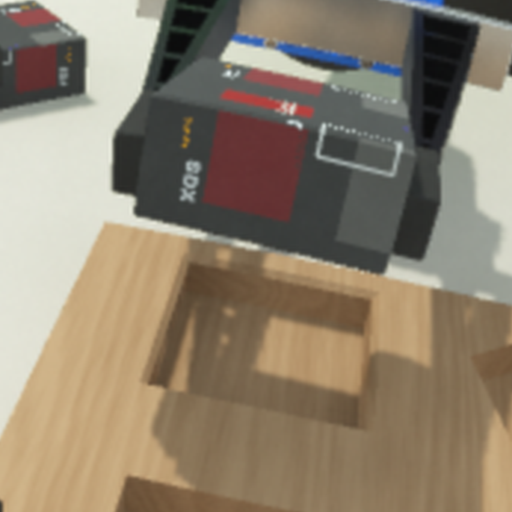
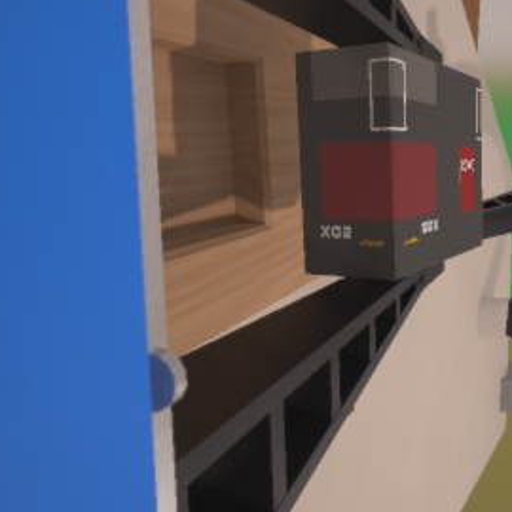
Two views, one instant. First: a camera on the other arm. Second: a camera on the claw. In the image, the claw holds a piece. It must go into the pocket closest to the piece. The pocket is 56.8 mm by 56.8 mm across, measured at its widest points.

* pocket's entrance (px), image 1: (271, 333)
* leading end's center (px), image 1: (272, 208)
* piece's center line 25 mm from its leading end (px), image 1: (292, 109)
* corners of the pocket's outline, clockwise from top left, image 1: (189, 256), (373, 294), (366, 425), (148, 379)
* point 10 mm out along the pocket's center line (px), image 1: (277, 305)
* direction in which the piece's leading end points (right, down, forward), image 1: [-0.12, 0.85, 0.51]
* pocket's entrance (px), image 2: (211, 145)
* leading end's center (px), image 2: (362, 165)
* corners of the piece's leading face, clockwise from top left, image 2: (295, 56), (405, 87), (409, 240), (304, 270)
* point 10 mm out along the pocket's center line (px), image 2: (242, 145)
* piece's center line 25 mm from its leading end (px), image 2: (436, 163)
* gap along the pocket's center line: 44.0 mm
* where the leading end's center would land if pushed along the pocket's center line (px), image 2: (228, 164)
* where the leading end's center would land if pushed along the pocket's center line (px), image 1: (246, 345)
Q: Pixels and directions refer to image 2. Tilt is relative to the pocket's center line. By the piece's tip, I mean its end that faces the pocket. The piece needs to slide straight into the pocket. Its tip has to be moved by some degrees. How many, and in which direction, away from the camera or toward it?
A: 13 degrees, toward the camera.
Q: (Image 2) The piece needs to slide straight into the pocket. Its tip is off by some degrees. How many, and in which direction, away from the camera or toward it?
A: 13 degrees, away from the camera.
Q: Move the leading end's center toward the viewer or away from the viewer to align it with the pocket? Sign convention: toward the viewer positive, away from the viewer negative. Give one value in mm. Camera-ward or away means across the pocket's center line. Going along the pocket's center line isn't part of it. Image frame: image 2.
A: 7.6
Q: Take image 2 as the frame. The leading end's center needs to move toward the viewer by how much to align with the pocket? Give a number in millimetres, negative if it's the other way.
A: 7.6
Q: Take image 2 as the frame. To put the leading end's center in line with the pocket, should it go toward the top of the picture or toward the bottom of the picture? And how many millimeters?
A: up, 5.9 mm
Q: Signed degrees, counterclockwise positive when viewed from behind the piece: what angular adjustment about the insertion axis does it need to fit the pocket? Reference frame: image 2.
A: +3
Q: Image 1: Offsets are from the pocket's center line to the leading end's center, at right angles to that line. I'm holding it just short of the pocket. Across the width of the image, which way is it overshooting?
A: To the left.
